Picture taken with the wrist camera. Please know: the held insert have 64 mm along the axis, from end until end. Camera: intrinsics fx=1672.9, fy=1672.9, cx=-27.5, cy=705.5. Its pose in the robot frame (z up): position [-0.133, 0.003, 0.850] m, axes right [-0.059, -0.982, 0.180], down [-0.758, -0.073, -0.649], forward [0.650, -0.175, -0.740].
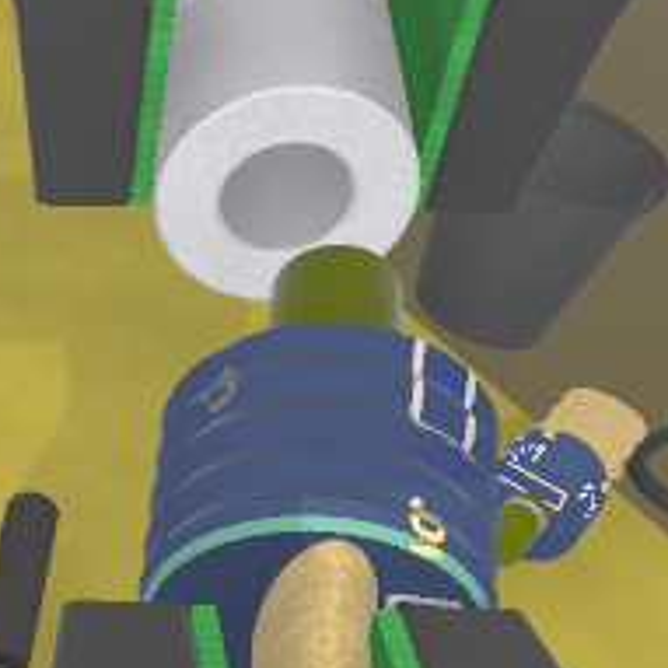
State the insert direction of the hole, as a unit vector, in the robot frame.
[0.99, -0.06, 0.11]

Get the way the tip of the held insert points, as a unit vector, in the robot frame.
[0.96, -0.19, 0.19]

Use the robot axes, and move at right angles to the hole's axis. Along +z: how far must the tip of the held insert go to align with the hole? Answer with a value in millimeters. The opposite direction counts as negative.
-0.5

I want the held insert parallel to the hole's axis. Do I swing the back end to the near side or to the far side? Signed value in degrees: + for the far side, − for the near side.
-1

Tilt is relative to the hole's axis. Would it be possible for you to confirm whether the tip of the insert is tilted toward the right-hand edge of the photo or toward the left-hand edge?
It is tilted toward the right-hand edge.

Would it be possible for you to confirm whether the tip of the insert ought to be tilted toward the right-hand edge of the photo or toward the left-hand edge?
It ought to be tilted toward the left-hand edge.

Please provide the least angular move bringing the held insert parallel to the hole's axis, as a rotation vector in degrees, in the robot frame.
[-1, 5, 7]

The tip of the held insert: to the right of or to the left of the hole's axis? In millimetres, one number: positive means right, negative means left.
2.8

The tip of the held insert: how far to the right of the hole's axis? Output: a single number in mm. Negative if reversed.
2.8

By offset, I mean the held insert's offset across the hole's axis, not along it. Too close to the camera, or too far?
Too far.
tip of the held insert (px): (336, 291)
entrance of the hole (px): (286, 202)
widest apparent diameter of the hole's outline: 135 px
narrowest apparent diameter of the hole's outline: 104 px
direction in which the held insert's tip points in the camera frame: [0.16, -0.84, 0.51]
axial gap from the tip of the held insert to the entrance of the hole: 10.2 mm
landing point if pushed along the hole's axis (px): (323, 203)
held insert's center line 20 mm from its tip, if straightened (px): (365, 488)
